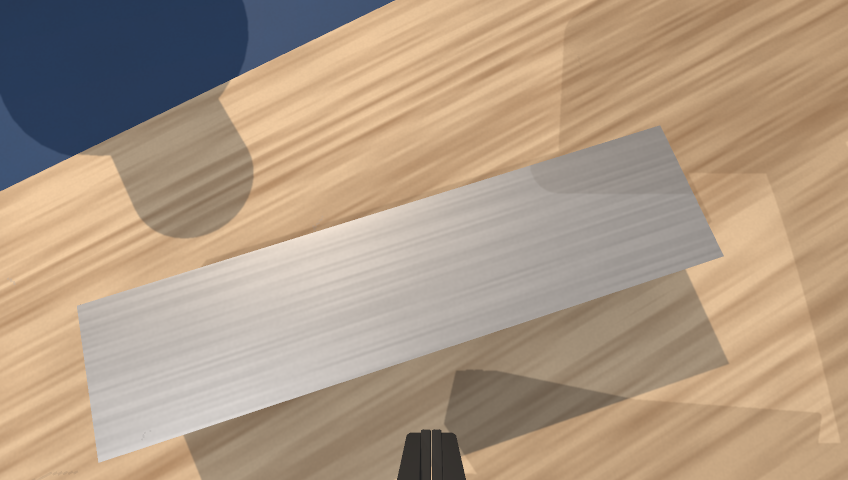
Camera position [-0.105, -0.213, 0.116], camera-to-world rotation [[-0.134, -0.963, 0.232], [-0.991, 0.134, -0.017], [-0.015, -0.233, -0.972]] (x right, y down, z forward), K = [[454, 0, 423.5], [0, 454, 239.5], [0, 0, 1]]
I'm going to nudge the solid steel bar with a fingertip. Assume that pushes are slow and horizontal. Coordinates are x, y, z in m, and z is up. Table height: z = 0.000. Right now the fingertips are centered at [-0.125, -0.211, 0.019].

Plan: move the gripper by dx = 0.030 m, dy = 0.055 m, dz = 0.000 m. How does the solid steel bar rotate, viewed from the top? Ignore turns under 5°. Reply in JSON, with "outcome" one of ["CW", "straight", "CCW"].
{"outcome": "CW"}
